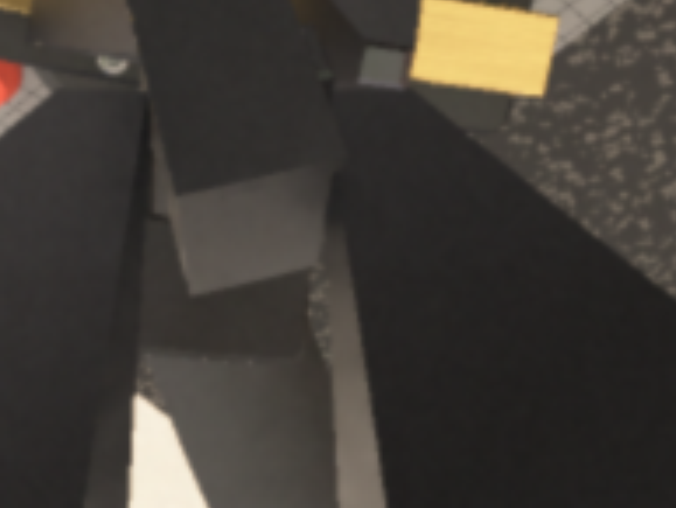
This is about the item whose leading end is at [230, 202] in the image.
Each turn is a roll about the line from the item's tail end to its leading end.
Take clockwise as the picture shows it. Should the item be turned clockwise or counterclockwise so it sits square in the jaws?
clockwise
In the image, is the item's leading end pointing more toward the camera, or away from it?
away
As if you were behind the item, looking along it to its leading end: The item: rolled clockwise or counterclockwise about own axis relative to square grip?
counterclockwise
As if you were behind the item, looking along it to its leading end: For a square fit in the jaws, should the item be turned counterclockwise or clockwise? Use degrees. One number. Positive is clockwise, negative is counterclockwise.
15
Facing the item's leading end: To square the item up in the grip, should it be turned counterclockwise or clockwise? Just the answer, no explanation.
counterclockwise
